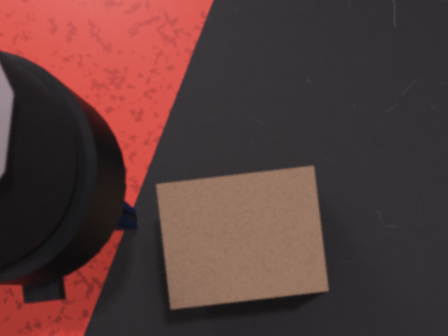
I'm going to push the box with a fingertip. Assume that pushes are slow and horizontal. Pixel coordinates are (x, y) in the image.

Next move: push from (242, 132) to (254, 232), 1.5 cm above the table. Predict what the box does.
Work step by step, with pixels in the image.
In the image, it goes mostly down.
The center of mass is at (251, 243). Projected to the push's height, it's at (256, 246).
The push's line passes through the center of mass.
Pushing down, through the center of mass, slides it with almost no turn.
Answer: It slides along with almost no turn.
